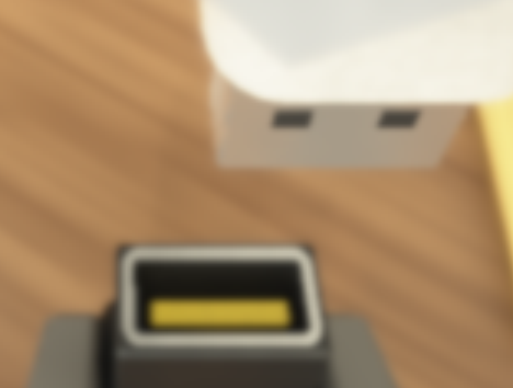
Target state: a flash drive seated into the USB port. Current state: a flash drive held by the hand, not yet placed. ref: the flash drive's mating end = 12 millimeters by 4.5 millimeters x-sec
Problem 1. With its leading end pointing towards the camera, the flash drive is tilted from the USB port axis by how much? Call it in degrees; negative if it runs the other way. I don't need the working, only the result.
-3.6
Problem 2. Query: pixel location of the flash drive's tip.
(319, 127)
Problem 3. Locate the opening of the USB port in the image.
(219, 295)
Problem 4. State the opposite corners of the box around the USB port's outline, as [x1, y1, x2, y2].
[132, 257, 313, 335]
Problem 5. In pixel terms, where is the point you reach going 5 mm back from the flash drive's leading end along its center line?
(334, 83)
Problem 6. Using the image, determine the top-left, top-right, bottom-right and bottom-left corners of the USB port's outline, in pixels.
(132, 257), (300, 257), (313, 335), (132, 335)
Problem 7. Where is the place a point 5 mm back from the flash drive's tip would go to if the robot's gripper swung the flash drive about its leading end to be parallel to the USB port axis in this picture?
(333, 77)
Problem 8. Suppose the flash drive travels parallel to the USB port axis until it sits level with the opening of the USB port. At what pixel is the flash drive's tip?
(275, 297)
